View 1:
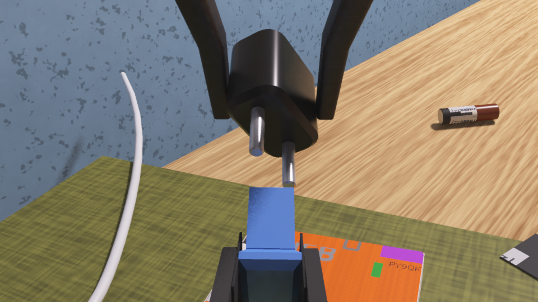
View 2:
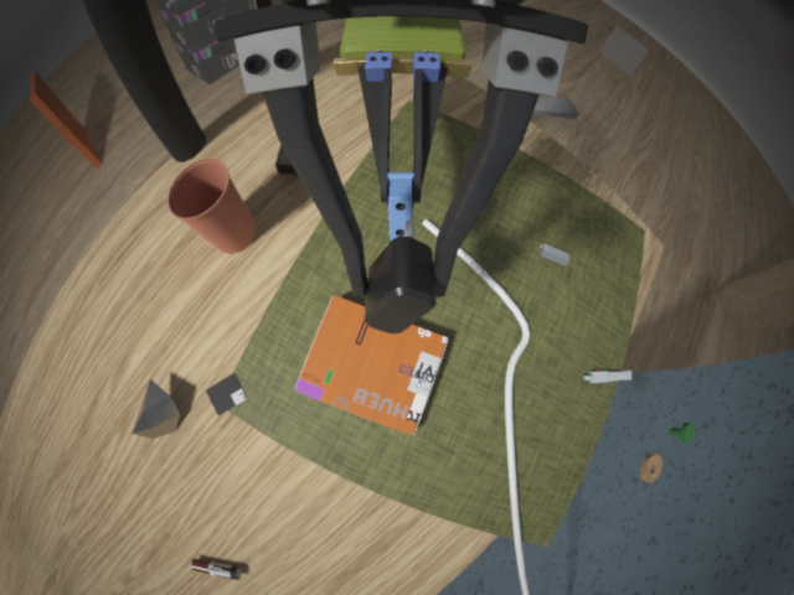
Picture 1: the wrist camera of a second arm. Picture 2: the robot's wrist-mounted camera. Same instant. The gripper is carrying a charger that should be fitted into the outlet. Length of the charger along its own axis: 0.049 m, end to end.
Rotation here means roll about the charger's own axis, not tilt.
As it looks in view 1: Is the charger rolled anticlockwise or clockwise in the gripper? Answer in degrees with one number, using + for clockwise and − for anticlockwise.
-31
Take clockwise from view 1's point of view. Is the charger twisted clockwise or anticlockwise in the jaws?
anticlockwise
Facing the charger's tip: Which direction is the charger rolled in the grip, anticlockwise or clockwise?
anticlockwise
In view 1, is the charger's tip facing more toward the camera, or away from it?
toward
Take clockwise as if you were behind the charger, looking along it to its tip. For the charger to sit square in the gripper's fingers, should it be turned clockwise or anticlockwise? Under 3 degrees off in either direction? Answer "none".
anticlockwise
